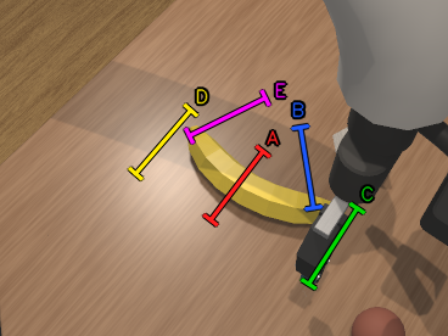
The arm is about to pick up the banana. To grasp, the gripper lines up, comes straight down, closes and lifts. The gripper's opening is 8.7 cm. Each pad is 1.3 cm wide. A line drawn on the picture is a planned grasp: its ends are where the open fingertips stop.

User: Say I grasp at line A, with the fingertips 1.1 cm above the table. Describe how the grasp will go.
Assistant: It's held firmly, and lifts cleanly.
